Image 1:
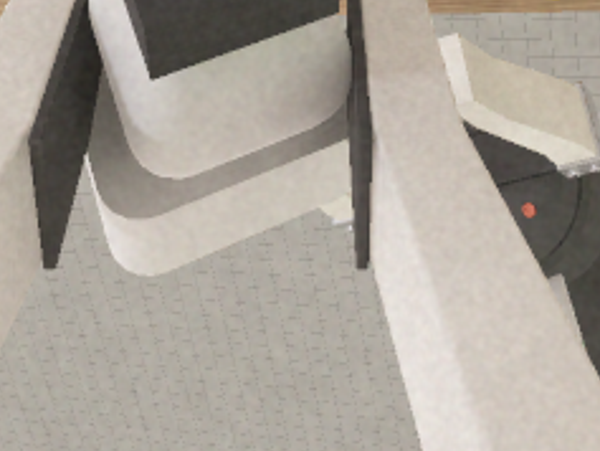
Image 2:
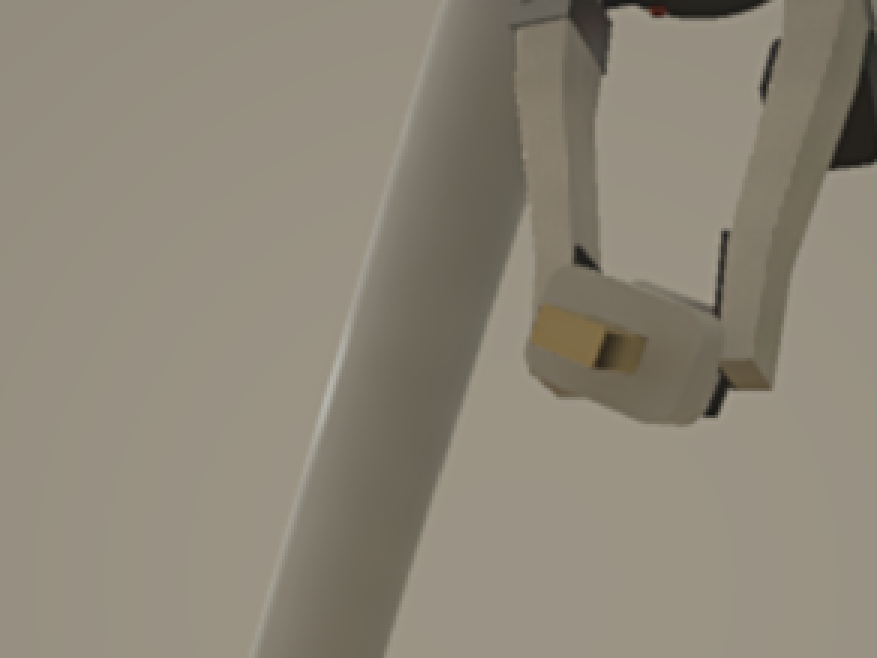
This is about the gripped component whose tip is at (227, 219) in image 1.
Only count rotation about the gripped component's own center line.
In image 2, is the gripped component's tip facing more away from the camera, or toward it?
Toward
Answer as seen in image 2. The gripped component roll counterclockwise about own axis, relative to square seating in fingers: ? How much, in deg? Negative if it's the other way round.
-23.2
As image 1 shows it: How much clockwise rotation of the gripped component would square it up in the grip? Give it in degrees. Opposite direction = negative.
23.2
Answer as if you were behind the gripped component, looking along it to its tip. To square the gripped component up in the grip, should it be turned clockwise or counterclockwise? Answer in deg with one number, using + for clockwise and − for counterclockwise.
23.2
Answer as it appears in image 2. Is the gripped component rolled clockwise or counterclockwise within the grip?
Clockwise
